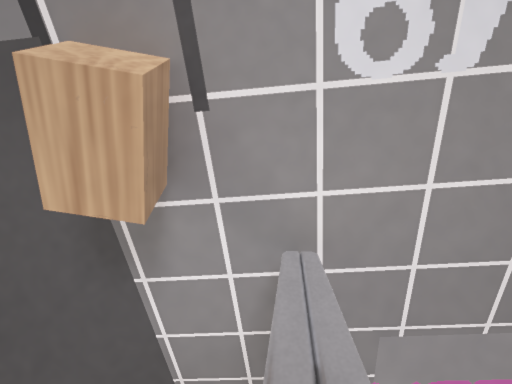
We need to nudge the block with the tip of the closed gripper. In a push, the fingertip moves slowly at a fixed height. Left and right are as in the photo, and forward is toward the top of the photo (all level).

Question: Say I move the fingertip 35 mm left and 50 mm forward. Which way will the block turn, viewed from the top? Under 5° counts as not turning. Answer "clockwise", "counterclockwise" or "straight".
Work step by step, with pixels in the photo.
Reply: The push goes from (298, 262) to (136, 64).
In the photo, it goes mostly up.
The center of mass is at (107, 133). Projected to the push's height, it's at (111, 129).
The push's line passes right of the center of mass.
Pushing up, right of the center of mass, turns it counterclockwise.
Answer: counterclockwise
